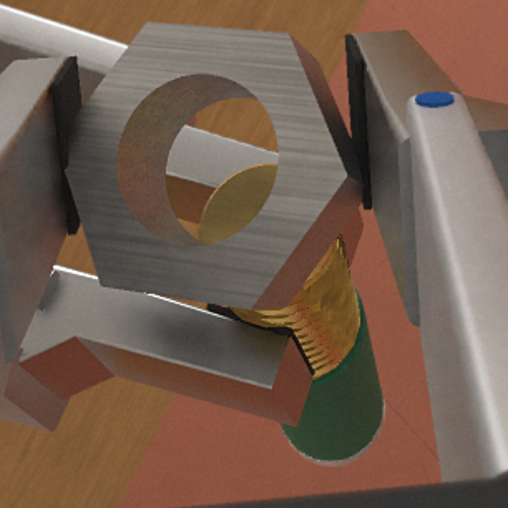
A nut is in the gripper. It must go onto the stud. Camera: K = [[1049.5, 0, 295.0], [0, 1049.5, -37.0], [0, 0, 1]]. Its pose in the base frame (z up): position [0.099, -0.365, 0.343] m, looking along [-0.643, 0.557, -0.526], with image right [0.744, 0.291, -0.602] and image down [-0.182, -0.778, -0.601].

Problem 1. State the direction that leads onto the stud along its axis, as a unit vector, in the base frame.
[-0.52, 0.00, -0.85]

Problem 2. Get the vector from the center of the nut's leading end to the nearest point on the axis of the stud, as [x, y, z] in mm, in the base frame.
[4.4, -4.2, -2.7]

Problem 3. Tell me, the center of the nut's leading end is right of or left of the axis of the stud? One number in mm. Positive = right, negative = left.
-1.6

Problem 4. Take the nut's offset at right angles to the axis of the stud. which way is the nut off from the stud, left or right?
left

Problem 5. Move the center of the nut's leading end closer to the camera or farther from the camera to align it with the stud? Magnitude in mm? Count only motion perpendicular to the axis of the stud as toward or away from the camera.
6.4 mm closer

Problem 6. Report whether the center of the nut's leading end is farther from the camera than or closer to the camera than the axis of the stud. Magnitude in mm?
6.4 mm farther

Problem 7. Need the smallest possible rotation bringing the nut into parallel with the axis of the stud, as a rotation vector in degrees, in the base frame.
[-18, 1, 11]

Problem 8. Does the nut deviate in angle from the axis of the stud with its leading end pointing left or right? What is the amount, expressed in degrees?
13 deg right

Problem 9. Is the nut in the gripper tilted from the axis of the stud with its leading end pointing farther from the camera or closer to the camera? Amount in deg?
17 deg farther

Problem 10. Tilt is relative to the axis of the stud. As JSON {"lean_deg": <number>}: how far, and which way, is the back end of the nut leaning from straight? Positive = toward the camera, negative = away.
{"lean_deg": 17}

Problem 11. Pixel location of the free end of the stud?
(266, 225)

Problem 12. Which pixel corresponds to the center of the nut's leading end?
(237, 172)

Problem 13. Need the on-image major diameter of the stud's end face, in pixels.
134

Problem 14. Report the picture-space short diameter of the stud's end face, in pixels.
122

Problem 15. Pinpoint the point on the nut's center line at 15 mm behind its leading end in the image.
(207, 162)

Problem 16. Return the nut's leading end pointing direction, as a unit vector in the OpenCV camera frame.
[0.23, 0.29, 0.93]

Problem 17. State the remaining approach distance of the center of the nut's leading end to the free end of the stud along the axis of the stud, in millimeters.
8.4 mm

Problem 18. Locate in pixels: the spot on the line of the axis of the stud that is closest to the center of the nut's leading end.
(259, 203)

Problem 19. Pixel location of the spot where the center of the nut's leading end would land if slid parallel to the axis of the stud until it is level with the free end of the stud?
(245, 195)

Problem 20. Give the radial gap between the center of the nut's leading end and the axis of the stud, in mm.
6.6
